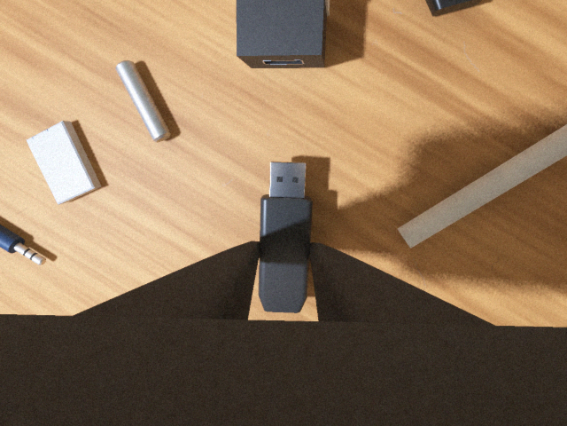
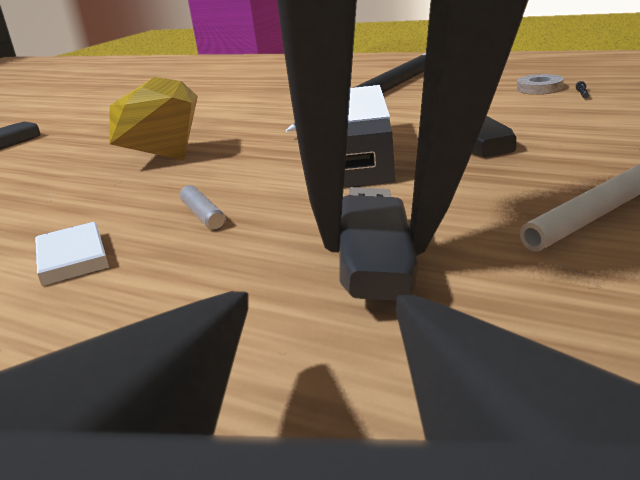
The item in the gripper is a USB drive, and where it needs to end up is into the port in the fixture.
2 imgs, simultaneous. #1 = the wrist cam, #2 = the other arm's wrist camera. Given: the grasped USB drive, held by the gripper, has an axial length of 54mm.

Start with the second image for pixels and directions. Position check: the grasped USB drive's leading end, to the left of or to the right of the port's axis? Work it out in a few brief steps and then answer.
Leading end at (369, 194), port at (356, 161)
Gap along the axis ≈ 31.8 mm
Pushed straight in, it lands at (363, 159)
Its miss has a component of 7.5 px to the right
Scale that way ≈ 2.92 px/mm
Offset = 7.5 / 2.92 = 2.6 mm
Final answer: right
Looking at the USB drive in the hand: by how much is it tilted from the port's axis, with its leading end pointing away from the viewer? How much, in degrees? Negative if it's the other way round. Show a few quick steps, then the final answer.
Leading end at (369, 194)
50 mm back along its center line: (379, 277)
If it were straight, that would be at (382, 277)
The difference has a component of 0.1 px toward the viewer
At about 3.79 px/mm, that's 0.1 / 3.79 = 0.0 mm
Its rear end leans asin(0.0 / 50) = 0° that way
Final answer: 0
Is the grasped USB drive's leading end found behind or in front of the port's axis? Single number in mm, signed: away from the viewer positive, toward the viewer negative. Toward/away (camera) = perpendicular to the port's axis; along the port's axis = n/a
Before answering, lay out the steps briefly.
The second image: leading end at (369, 194), port at (356, 161)
The first image: leading end at (288, 162), port at (283, 62)
Let g be the gap along the axis, d the offset away from the second image's camera, and s the offset to the right in the second image
s ≈ 2.6 mm
In the second image it looks 10.4 mm out along the axis: 0.33 g + 0.94 d - 0.02 s = 10.4
In the first image it looks 31.0 mm out along the axis: 0.98 g + 0.2 d - 0.04 s = 31.0
Solving: g = 31.7 mm, d = 0.0 mm
Final answer: 0.0
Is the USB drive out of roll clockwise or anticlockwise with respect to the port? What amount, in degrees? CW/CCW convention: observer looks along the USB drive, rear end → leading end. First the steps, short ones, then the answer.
Across its leading end, its midline runs from (349, 193) to (389, 195)
Matched to the port, that would run from (349, 196) to (389, 192)
So it's rolled about 9° clockwise
Final answer: 9 degrees clockwise
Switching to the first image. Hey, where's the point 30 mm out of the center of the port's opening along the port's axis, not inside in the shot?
(281, 156)
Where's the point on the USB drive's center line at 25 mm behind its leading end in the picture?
(285, 233)
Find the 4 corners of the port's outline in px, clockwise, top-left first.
(262, 60), (301, 60), (303, 63), (266, 64)
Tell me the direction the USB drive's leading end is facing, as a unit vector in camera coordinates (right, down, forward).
[0.04, -0.98, -0.20]
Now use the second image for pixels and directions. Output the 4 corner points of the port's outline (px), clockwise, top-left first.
(337, 156), (373, 152), (374, 165), (339, 169)
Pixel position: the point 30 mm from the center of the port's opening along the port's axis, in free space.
(360, 194)
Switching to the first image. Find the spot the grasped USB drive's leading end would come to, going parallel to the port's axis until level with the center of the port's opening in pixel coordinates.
(290, 62)
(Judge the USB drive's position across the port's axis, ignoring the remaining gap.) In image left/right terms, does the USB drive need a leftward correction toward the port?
Yes
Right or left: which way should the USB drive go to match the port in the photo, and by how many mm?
Left, 2.5 mm
